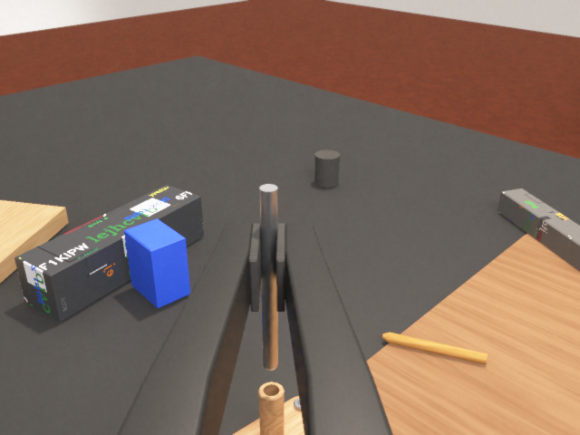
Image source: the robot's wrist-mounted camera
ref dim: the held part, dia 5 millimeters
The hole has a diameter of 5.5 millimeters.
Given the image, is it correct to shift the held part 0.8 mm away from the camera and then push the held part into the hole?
Yes. It's already straight, so go ahead.
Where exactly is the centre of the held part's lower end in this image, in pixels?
[270, 368]
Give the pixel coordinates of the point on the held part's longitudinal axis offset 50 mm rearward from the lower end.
[269, 236]
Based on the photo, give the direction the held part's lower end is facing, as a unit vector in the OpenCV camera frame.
[-0.01, 0.88, 0.47]
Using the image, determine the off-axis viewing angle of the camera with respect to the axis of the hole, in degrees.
46°
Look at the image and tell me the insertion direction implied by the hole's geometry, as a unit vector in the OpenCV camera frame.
[0.00, 0.88, 0.47]
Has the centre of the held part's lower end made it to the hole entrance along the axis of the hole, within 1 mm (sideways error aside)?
no
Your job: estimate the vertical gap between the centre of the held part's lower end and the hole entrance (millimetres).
10.3 mm
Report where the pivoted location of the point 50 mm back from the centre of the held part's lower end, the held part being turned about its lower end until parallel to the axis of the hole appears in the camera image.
[268, 236]
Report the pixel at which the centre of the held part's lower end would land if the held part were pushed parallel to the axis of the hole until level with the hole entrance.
[271, 392]
